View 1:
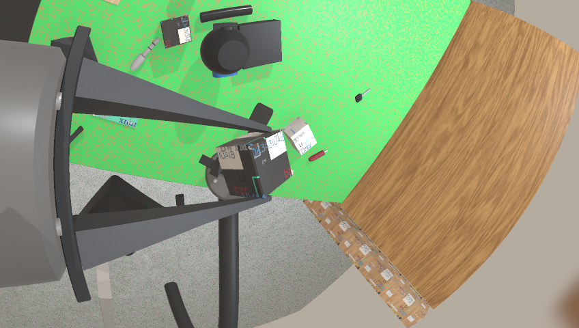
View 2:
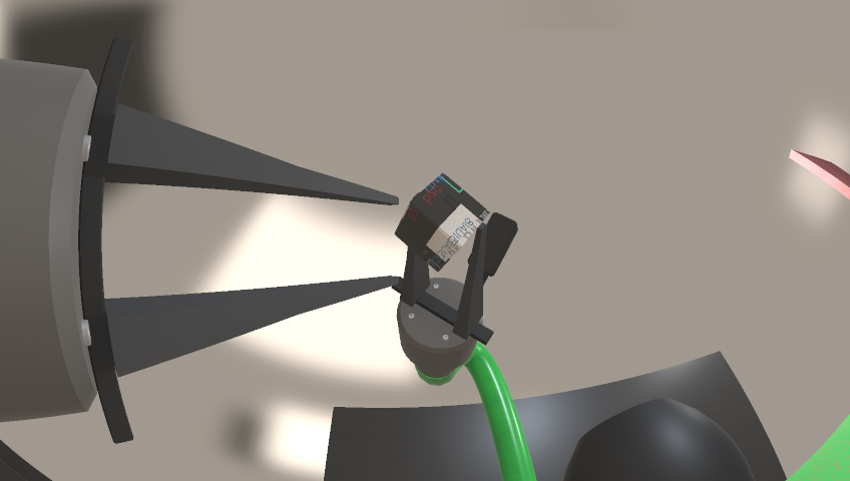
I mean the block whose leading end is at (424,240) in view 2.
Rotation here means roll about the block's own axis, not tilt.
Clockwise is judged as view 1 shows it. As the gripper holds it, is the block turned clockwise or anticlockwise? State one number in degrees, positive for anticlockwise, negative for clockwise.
22
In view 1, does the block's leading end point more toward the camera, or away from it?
Away
